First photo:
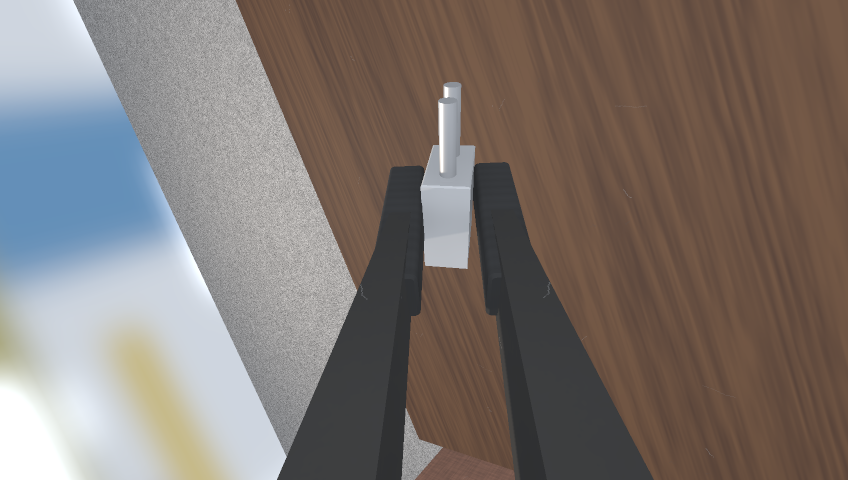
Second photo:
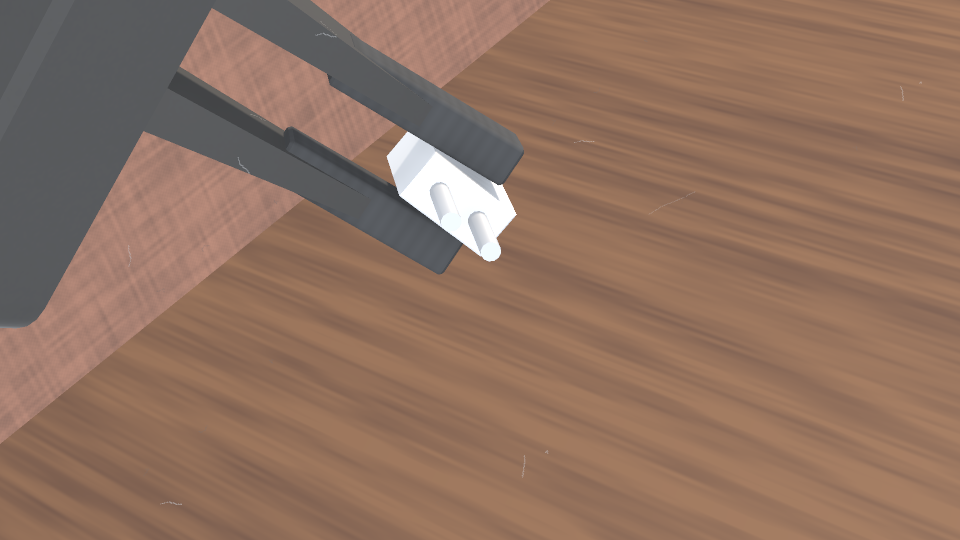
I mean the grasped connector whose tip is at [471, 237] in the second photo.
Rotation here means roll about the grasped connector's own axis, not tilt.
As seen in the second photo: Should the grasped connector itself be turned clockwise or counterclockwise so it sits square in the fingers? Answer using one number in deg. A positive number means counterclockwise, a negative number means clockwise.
7
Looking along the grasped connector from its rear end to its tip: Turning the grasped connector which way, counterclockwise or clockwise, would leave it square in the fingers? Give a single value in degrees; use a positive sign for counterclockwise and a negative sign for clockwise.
-7
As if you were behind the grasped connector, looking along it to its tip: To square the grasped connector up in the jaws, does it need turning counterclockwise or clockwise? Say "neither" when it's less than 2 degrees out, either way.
clockwise
